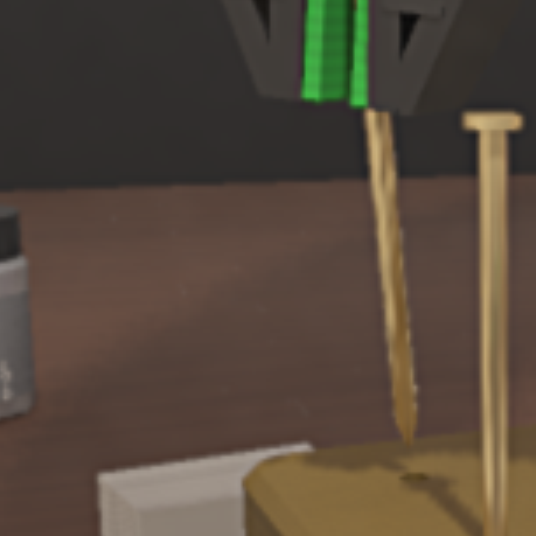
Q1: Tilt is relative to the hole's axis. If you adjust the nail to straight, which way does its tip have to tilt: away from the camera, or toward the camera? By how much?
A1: Toward the camera, 14 degrees
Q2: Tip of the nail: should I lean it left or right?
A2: Left.
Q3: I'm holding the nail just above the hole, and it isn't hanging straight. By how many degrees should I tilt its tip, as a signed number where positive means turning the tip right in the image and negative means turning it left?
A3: -4°
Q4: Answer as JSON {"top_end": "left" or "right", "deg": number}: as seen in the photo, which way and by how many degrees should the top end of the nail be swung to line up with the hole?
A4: {"top_end": "right", "deg": 4}
